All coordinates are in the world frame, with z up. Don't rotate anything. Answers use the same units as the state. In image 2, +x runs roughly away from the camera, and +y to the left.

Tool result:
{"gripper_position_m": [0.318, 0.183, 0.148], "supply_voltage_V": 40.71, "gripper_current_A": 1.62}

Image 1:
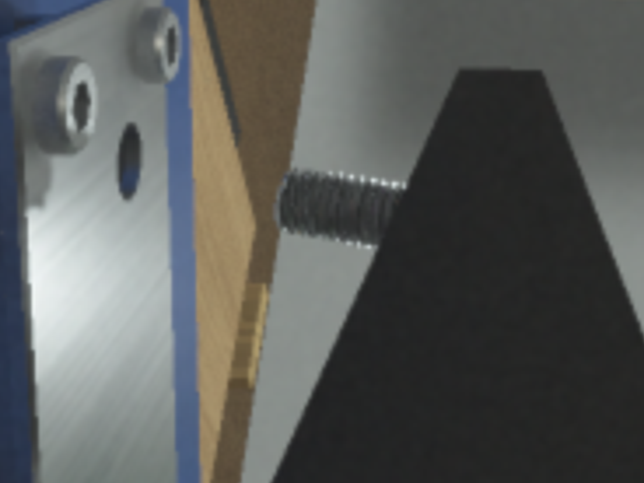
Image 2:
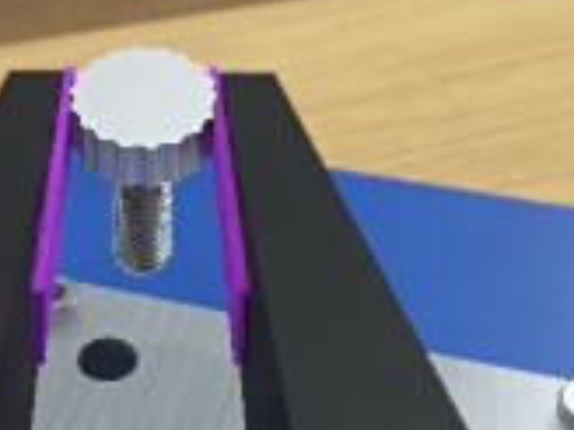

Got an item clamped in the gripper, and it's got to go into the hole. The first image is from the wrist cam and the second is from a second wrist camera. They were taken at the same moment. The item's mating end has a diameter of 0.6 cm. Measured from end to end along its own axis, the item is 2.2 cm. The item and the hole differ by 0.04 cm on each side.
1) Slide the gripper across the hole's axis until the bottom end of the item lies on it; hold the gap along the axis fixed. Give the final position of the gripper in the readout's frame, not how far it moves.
[0.318, 0.187, 0.148]
